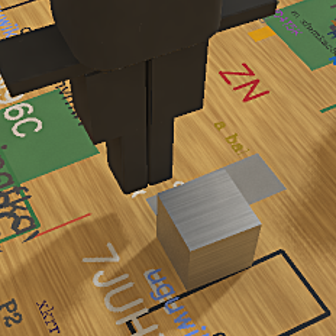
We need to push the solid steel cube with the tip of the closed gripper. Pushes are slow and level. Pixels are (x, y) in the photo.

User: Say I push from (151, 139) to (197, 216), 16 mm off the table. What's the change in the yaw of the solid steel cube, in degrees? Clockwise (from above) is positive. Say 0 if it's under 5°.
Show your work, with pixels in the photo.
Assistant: In the photo, it goes mostly down.
The center of mass is at (205, 230).
The push's line passes through the center of mass.
Pushing down, through the center of mass, slides it with almost no turn.
Answer: 0
